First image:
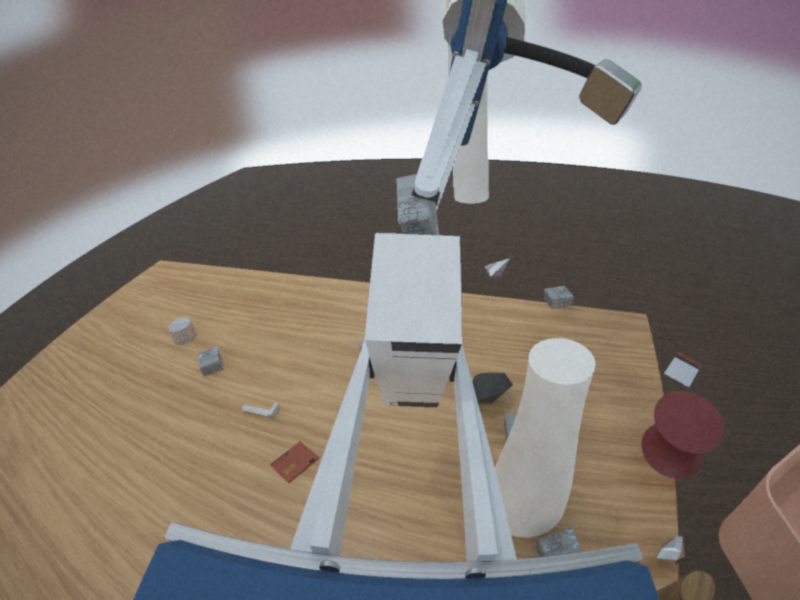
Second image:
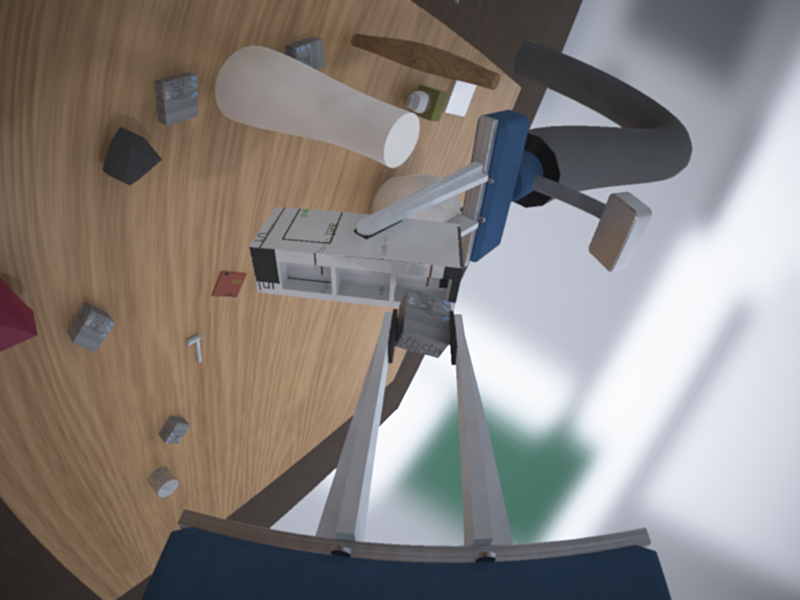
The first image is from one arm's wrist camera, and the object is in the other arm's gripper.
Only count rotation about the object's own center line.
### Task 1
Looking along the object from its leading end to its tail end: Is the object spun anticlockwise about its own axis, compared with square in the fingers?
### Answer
yes
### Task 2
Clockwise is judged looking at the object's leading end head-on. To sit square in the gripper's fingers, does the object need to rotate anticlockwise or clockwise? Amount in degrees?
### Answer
clockwise, 20.8 deg
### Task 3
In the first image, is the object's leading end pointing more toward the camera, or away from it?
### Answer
toward
